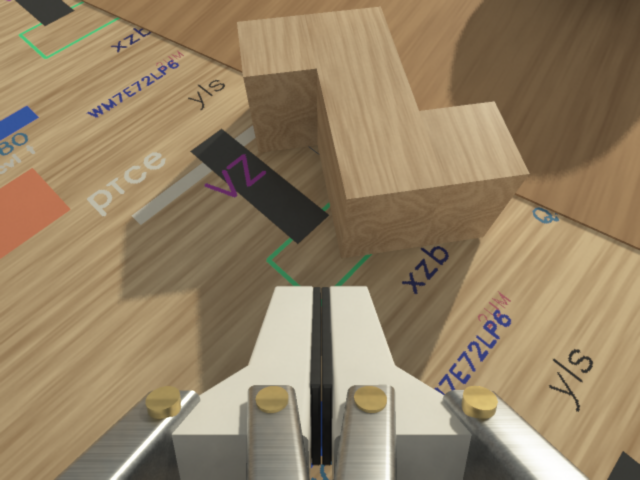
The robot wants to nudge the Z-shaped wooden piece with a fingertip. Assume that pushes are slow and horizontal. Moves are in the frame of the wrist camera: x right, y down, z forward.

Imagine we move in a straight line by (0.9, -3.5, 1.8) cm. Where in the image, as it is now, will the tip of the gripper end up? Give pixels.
(352, 177)

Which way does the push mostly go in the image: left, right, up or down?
up

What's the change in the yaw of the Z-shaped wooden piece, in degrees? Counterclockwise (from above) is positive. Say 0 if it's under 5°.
0

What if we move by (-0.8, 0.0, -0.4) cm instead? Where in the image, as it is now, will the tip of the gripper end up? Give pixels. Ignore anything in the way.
(284, 324)

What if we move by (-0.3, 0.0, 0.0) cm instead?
(309, 320)

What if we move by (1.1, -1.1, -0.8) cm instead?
(373, 272)

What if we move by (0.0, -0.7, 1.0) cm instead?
(321, 285)
